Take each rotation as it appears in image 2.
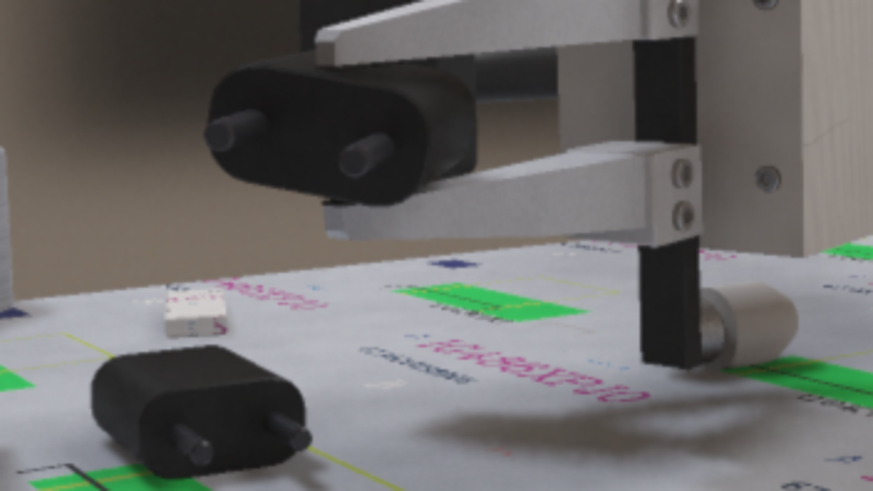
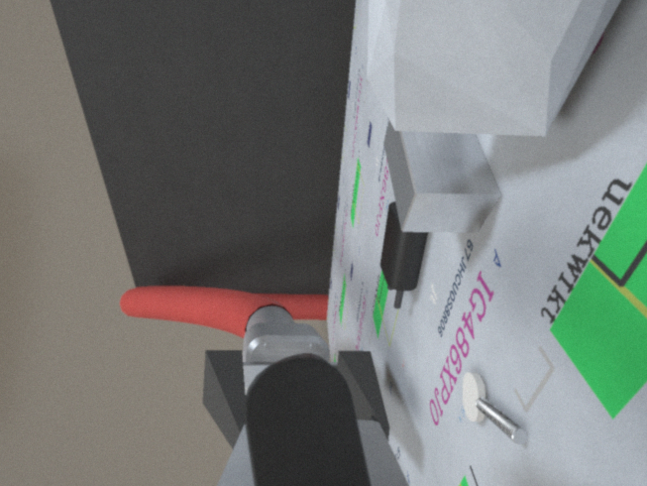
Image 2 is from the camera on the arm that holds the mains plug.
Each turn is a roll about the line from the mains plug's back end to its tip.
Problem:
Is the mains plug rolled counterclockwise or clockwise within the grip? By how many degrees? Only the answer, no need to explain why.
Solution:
Counterclockwise, 12°

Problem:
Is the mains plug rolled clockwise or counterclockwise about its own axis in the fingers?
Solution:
Counterclockwise
